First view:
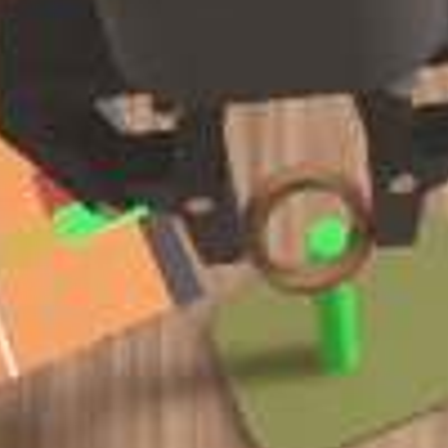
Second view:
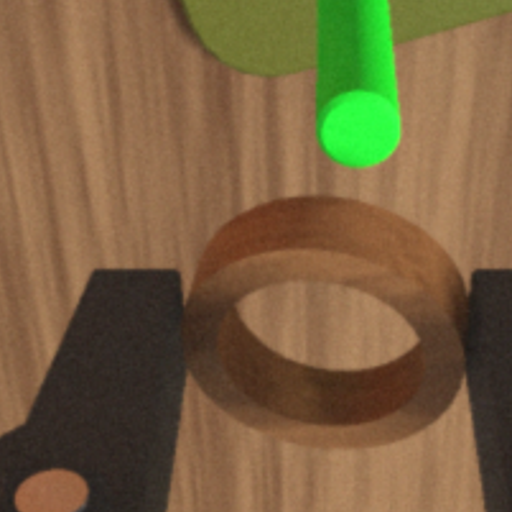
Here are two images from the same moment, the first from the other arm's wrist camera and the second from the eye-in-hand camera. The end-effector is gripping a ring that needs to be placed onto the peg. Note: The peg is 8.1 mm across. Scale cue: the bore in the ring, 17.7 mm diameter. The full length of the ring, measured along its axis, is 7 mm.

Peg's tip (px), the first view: [325, 237]
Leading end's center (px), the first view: [310, 234]
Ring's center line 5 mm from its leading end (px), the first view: [305, 226]
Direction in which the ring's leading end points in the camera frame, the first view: [0.14, 0.38, 0.91]
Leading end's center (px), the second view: [331, 301]
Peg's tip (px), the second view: [358, 133]
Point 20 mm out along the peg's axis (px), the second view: [363, 248]
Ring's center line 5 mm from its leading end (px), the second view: [323, 342]
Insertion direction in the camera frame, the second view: [0.00, -0.62, 0.78]
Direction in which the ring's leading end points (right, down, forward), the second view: [0.14, -0.73, 0.67]
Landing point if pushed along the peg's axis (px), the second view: [330, 202]
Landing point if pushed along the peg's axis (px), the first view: [315, 272]
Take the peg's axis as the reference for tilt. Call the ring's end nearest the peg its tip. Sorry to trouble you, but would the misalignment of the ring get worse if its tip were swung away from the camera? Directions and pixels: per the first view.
Yes
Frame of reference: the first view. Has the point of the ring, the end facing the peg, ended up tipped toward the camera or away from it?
Away from it
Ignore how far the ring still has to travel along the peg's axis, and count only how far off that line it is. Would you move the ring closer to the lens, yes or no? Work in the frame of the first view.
No
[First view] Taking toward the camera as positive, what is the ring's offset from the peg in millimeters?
7.5 mm
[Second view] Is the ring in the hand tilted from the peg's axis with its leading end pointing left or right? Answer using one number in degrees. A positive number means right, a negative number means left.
8
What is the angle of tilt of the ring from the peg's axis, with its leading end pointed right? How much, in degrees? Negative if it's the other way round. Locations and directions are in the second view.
8
